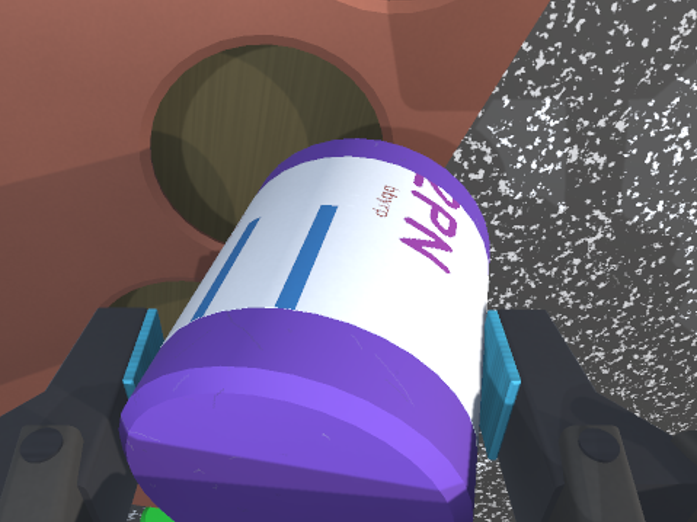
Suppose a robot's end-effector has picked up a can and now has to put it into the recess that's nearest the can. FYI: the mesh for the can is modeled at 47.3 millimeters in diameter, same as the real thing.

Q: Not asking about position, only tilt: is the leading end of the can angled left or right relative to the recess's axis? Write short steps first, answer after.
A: Leading end at (368, 242)
50 mm back along its center line: (299, 456)
If it were straight, that would be at (410, 463)
The difference has a component of 109.7 px left
At about 7.33 px/mm, that's 109.7 / 7.33 = 15.0 mm
Its rear end leans asin(15.0 / 50) = 17° that way, so its leading end points right
So: Right

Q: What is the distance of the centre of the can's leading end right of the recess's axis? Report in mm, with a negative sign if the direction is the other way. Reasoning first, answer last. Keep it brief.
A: Leading end at (368, 242), recess at (269, 164)
Gap along the axis ≈ 16.9 mm
Pushed straight in, it lands at (359, 197)
Its miss has a component of 86.8 px right
Scale that way ≈ 4.64 px/mm
Offset = 86.8 / 4.64 = 18.7 mm
So: +18.7

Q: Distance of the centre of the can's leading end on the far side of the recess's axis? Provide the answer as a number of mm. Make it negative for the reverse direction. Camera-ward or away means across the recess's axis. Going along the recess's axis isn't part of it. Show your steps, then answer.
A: Leading end at (368, 242), recess at (269, 164)
Gap along the axis ≈ 16.9 mm
Pushed straight in, it lands at (359, 197)
Its miss has a component of 40.6 px farther from the camera
Scale that way ≈ 4.03 px/mm
Offset = 40.6 / 4.03 = 10.1 mm
So: +10.1

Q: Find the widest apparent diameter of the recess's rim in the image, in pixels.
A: 236

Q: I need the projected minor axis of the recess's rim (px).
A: 208

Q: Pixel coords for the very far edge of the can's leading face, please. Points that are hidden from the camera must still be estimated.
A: (369, 320)

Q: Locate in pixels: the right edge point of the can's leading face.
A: (478, 252)

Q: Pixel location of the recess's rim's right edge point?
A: (384, 154)

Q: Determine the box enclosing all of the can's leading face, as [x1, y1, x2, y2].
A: [265, 144, 478, 321]

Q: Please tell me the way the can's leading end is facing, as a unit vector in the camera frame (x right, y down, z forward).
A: [0.23, -0.63, 0.74]

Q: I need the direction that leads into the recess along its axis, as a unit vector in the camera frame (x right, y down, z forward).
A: [-0.07, -0.65, 0.76]
